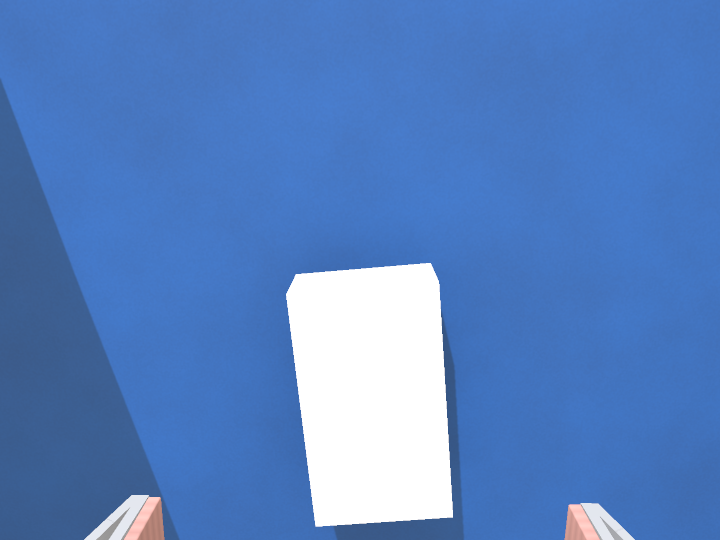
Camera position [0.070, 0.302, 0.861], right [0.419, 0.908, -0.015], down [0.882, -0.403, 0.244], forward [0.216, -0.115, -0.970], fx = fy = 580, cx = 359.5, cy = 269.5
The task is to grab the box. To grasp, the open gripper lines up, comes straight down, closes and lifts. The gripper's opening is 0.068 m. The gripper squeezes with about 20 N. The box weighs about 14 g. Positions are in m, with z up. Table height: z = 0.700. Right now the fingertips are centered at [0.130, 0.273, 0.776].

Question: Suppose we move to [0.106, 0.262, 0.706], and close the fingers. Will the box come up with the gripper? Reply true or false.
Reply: false
